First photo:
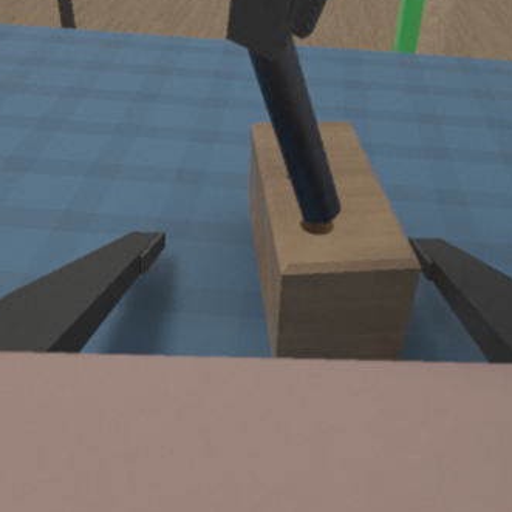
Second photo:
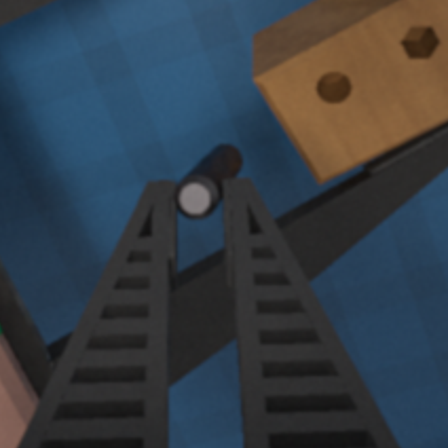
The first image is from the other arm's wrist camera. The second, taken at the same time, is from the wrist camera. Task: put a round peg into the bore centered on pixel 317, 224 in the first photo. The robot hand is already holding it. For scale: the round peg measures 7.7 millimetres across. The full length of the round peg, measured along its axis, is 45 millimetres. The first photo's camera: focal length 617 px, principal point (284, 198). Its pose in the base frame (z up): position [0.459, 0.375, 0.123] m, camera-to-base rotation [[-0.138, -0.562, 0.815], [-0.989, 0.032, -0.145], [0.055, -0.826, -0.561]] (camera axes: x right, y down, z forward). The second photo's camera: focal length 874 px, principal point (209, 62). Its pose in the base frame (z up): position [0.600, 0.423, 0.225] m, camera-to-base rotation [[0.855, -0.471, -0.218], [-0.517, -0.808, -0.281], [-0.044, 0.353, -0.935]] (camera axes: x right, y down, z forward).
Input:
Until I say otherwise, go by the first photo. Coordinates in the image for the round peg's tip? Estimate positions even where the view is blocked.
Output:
(323, 217)

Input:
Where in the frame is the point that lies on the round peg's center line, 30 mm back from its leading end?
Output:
(278, 71)

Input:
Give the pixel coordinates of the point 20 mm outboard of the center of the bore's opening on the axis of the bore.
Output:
(324, 153)

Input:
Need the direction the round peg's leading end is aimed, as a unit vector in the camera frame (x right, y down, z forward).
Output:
[0.28, 0.82, 0.51]

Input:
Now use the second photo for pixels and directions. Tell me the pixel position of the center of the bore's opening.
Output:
(333, 87)

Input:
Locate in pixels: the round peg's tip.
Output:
(226, 160)

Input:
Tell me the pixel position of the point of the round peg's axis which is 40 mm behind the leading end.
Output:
(198, 193)

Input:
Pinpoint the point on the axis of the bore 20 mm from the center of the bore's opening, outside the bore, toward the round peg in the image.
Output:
(342, 123)

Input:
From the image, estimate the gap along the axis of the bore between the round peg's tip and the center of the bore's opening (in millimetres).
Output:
21.1 mm

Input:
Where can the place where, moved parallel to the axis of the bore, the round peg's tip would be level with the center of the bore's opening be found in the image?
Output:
(228, 119)

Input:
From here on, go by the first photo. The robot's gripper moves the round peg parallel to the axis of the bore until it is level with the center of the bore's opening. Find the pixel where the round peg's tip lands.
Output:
(314, 299)

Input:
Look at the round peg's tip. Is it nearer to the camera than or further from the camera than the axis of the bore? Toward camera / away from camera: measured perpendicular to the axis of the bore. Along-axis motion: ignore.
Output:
Nearer

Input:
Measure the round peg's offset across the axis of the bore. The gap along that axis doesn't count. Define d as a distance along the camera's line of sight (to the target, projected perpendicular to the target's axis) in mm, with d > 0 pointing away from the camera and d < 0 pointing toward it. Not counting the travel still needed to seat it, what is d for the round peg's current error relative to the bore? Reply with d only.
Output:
-26.2

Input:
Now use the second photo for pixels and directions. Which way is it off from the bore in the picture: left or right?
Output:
Left

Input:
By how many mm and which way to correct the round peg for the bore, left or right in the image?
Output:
25.5 mm right
